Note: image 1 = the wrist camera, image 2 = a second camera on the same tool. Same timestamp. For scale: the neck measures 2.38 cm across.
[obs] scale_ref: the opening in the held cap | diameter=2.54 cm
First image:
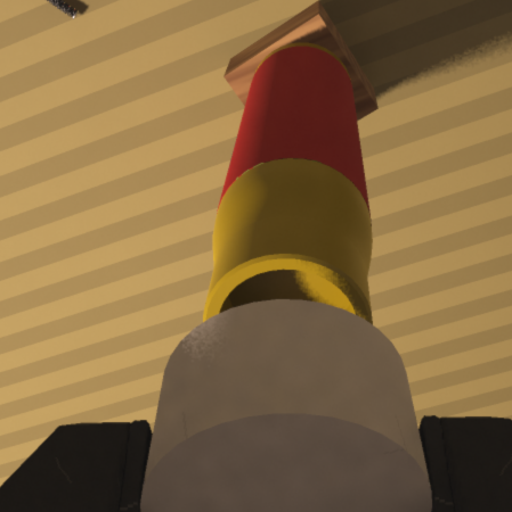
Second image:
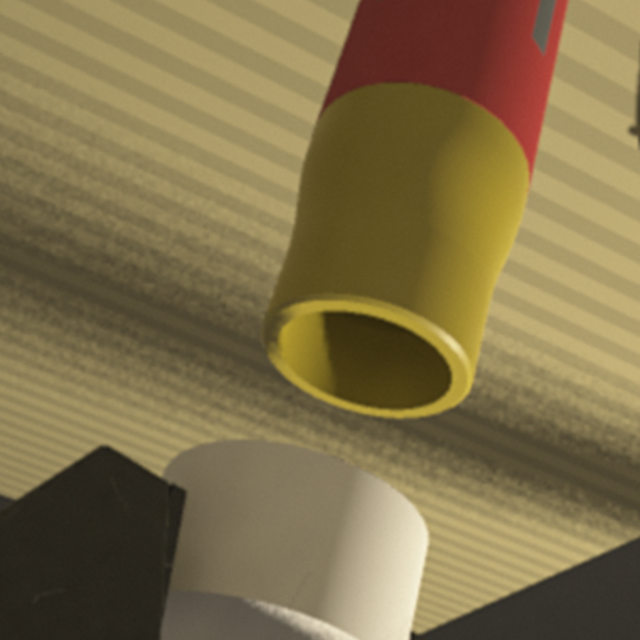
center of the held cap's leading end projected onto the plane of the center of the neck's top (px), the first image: (290, 304)
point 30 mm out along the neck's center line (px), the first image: (276, 504)
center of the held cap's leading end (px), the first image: (285, 392)
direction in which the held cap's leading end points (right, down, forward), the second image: [0.19, -0.81, 0.56]
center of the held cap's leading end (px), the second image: (295, 513)
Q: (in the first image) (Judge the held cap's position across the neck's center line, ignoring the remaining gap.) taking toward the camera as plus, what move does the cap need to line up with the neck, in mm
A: -4.2 mm
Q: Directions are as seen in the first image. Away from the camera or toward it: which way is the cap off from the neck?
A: toward
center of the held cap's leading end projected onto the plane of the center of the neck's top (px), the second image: (337, 370)
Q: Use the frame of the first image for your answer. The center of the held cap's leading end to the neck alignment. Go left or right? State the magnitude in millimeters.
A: left, 0.2 mm
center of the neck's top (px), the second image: (364, 363)
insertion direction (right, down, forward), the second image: [0.21, -0.85, 0.48]
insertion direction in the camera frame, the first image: [0.03, -0.48, 0.88]
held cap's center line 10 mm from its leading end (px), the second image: (269, 602)
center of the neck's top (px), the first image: (287, 328)
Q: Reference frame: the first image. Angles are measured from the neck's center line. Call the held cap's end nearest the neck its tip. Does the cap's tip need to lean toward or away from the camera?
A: It needs to lean away from the camera.
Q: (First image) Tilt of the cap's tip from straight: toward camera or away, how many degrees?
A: Toward, 4°
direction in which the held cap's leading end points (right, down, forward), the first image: [-0.02, -0.55, 0.84]
